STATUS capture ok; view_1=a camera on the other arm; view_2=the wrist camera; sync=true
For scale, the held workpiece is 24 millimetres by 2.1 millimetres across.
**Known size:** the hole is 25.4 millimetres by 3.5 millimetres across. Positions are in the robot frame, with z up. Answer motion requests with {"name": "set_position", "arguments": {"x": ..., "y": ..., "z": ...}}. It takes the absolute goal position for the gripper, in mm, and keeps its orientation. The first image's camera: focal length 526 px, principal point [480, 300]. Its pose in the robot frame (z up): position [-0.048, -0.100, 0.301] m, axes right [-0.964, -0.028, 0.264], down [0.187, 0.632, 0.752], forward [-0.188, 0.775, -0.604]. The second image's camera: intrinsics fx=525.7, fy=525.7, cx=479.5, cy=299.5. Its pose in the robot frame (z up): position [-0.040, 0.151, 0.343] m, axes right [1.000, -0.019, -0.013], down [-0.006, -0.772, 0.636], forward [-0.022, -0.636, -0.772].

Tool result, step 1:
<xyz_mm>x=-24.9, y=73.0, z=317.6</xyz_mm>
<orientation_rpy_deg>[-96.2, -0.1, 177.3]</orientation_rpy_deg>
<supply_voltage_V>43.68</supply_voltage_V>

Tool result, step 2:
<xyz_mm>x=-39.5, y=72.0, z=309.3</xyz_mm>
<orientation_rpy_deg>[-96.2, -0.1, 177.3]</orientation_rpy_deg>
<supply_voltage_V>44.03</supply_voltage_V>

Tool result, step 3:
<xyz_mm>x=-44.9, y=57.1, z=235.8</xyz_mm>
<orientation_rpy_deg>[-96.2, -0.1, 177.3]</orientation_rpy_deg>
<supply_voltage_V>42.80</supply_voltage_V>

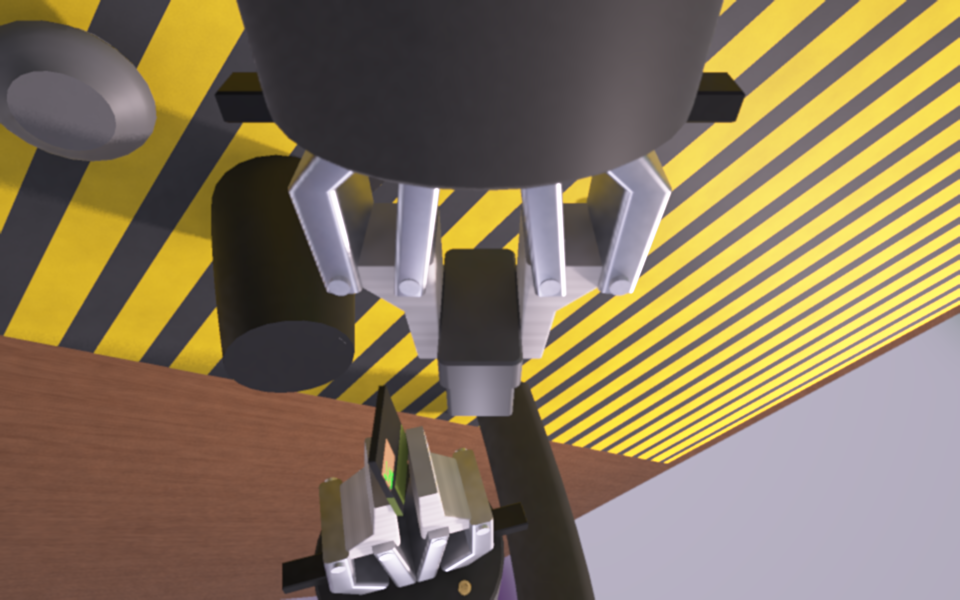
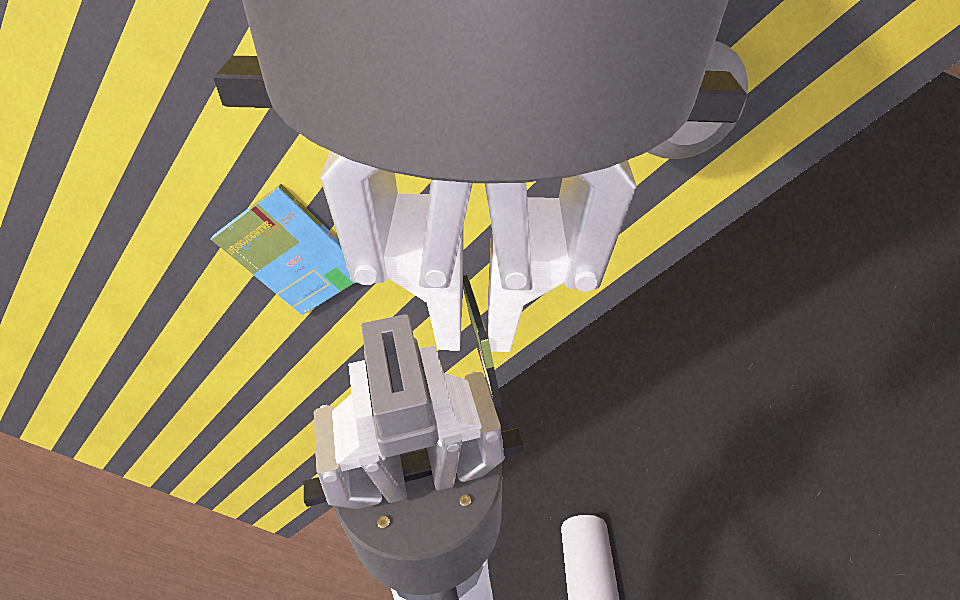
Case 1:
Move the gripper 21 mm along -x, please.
{"name": "set_position", "arguments": {"x": -65.9, "y": 57.1, "z": 235.8}}

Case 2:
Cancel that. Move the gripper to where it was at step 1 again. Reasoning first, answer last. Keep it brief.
Now at x=-44.9, y=57.1, z=235.8
Move by x=20.0, y=15.9, z=81.8
x: -44.9 + 20.0 = -24.9
y: 57.1 + 15.9 = 73.0
z: 235.8 + 81.8 = 317.6
Final answer: {"name": "set_position", "arguments": {"x": -24.9, "y": 73.0, "z": 317.6}}

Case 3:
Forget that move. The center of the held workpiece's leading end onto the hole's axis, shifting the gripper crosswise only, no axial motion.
{"name": "set_position", "arguments": {"x": -76.3, "y": 58.1, "z": 226.2}}
